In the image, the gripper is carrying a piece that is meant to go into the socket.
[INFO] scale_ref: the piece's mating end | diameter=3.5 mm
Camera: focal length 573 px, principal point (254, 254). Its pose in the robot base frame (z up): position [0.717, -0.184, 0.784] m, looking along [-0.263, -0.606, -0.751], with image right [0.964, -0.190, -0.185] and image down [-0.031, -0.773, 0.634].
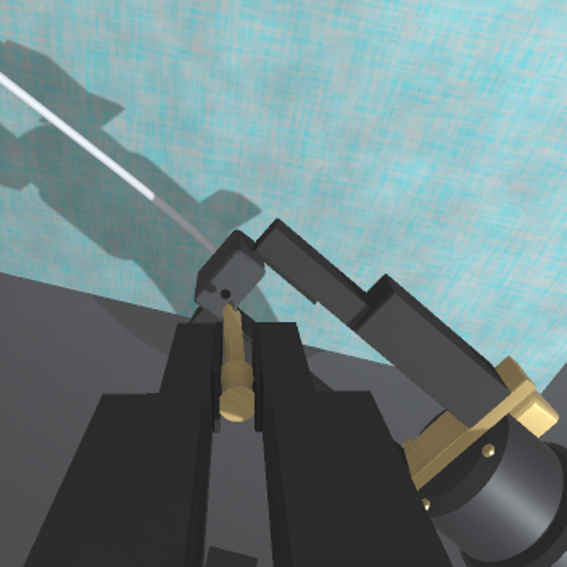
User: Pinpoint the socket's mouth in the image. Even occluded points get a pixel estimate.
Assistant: (225, 294)
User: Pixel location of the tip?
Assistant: (231, 304)
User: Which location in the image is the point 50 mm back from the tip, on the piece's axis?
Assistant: (236, 377)
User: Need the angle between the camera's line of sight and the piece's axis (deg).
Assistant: 24°
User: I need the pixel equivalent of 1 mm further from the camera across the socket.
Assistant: 2.4
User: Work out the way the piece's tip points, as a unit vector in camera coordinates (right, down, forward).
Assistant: [-0.07, -0.33, 0.94]
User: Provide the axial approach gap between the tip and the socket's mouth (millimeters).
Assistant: 8.6 mm
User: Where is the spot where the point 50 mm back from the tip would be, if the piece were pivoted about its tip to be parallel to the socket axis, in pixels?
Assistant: (230, 383)
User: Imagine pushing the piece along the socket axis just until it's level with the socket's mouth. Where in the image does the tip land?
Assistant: (231, 293)
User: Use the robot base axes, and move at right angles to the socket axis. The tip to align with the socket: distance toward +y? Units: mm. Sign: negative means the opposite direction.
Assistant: 0.4
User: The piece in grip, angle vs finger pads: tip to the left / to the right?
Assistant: left
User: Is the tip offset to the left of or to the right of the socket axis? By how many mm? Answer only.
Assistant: right, 2.3 mm
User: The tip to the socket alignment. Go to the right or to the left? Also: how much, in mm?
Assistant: left, 2.3 mm
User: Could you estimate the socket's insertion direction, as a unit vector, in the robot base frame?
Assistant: [-0.26, -0.28, -0.92]
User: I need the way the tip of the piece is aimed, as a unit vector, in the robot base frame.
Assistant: [-0.30, -0.30, -0.90]
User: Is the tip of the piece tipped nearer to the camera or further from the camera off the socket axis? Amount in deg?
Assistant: further, 2°
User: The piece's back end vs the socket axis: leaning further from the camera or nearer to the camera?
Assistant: nearer
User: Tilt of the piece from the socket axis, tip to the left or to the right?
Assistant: left
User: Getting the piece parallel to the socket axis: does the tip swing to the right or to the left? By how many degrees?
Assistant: right, 2°
